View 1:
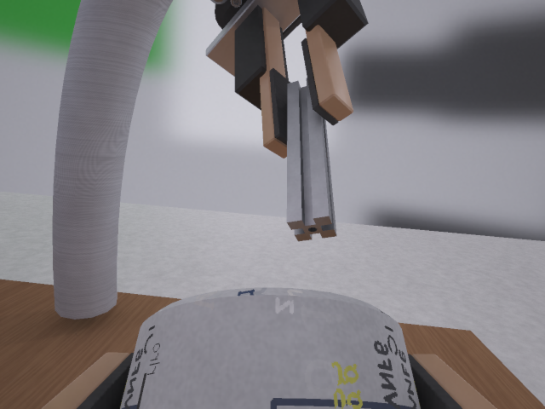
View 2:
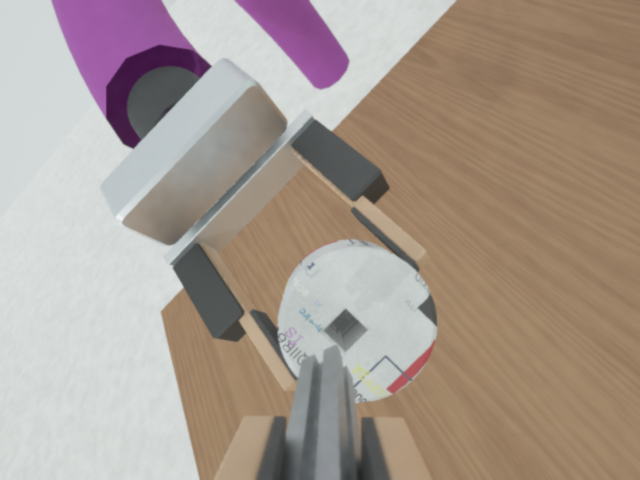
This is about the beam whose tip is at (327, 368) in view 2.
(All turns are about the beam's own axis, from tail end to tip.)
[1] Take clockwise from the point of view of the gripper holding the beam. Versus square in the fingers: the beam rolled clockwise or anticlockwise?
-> anticlockwise

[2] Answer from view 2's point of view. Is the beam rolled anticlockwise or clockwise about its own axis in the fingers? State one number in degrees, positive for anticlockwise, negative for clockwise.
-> 25.8

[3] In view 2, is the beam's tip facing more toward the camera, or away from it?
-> away

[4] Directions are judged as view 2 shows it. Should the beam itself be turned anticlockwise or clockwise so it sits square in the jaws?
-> clockwise

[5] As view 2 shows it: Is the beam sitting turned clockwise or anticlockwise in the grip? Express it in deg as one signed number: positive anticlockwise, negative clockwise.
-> 25.8
